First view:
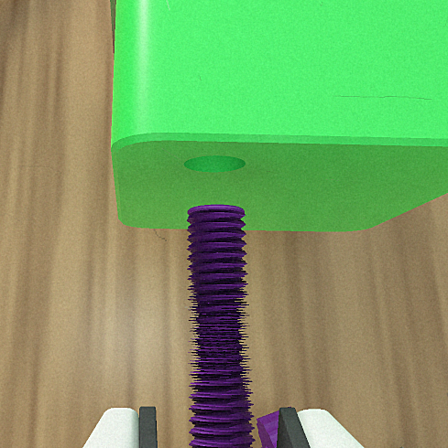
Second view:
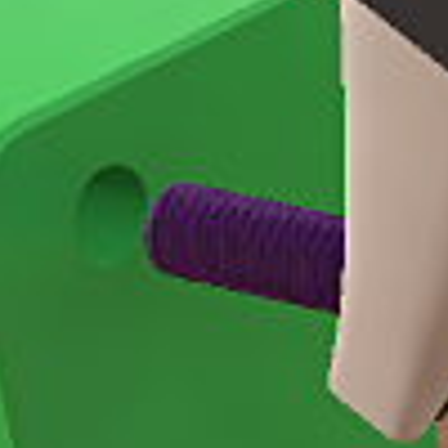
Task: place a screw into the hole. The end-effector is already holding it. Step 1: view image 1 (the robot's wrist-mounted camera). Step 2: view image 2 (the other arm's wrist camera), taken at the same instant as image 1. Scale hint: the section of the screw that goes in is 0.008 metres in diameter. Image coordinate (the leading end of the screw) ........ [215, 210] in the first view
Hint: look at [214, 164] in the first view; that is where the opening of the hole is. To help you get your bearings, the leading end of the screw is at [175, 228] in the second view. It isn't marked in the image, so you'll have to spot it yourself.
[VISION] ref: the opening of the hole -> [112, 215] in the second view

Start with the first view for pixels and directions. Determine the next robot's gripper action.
It's lined up and straight, so slide it straight in.
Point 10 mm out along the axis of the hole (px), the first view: [216, 236]
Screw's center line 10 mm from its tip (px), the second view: [277, 251]
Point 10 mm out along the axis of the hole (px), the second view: [211, 237]
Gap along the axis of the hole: 6.4 mm
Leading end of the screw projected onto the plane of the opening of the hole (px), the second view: [111, 213]
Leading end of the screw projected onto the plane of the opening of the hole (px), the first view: [214, 164]
